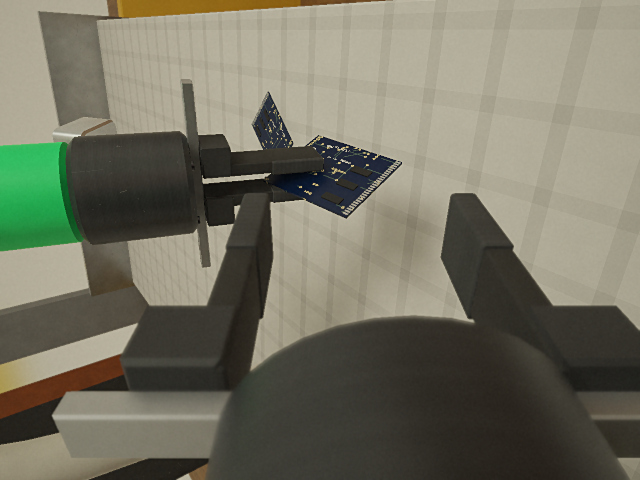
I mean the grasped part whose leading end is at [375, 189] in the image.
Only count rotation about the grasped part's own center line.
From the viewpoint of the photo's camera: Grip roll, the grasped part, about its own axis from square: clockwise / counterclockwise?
counterclockwise
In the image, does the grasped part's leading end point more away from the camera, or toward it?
toward
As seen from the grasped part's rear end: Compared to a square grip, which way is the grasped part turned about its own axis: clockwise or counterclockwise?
clockwise
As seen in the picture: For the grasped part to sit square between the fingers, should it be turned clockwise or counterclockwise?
clockwise
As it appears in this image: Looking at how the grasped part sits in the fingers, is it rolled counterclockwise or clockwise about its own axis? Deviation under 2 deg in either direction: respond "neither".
counterclockwise
